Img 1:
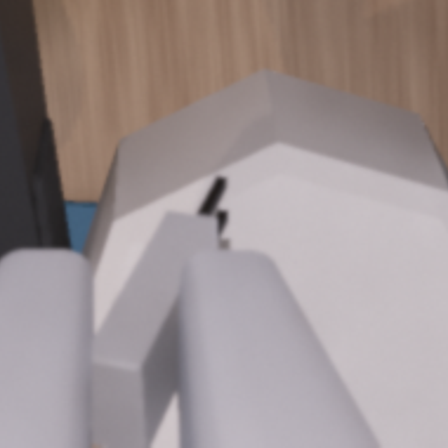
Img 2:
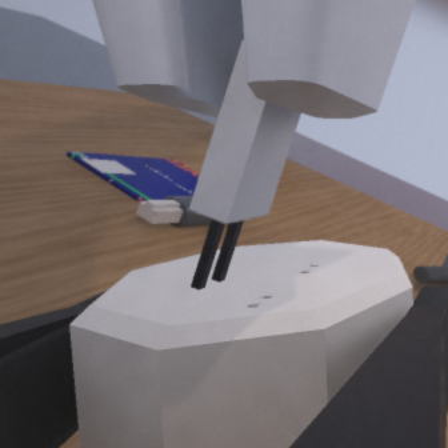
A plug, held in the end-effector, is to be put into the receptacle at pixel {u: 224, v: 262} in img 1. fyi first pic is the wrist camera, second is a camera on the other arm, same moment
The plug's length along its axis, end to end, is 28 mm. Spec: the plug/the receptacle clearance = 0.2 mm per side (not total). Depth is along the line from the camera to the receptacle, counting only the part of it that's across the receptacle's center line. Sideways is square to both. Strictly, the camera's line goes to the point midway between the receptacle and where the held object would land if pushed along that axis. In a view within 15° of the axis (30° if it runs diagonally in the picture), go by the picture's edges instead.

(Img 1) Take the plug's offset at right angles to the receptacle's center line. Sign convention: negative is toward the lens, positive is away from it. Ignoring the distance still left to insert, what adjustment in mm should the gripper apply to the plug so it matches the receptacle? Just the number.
10.0
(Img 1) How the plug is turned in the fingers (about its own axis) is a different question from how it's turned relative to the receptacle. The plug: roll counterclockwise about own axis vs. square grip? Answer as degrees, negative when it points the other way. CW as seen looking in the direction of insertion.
4
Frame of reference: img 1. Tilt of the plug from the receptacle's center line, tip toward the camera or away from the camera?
toward
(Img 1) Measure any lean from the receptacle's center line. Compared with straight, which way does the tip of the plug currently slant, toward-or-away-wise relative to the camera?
Toward the camera
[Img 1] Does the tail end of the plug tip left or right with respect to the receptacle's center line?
left
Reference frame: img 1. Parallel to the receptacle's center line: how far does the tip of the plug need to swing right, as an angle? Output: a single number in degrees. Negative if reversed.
-19
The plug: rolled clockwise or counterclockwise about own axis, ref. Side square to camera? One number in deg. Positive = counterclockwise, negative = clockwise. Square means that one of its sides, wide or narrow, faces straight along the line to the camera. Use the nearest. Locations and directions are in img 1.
25
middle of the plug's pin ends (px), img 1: [222, 198]
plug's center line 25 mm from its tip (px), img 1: [129, 378]
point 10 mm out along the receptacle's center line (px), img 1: [229, 323]
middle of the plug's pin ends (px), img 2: [208, 283]
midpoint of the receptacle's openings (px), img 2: [259, 300]
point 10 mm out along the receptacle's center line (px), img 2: [256, 227]
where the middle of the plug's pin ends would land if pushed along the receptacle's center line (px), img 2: [210, 330]
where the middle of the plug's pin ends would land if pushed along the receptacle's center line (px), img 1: [220, 168]
